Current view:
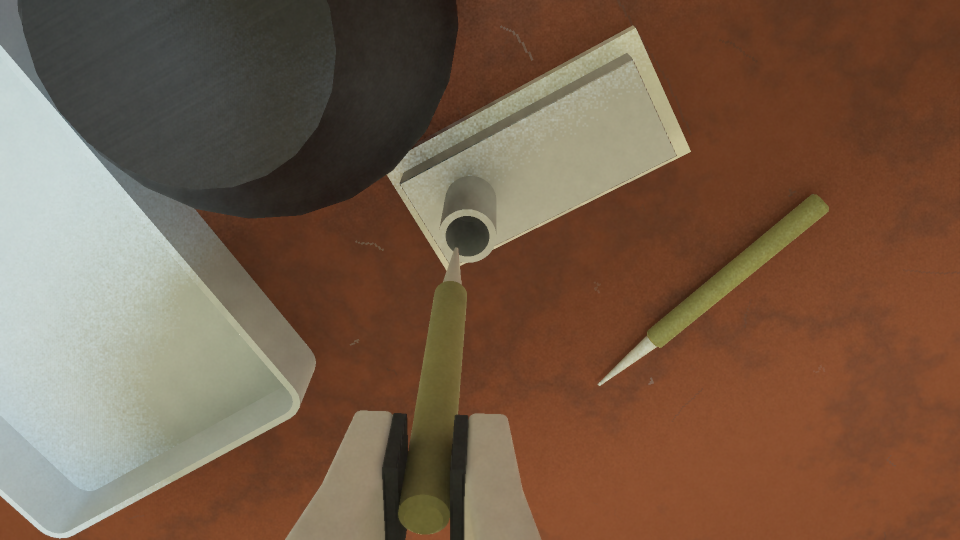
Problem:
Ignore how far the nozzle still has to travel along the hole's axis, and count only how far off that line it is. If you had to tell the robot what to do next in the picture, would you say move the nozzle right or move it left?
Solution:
I'd say move it right.
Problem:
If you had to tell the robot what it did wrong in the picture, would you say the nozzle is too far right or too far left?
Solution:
I'd say it's too far left.
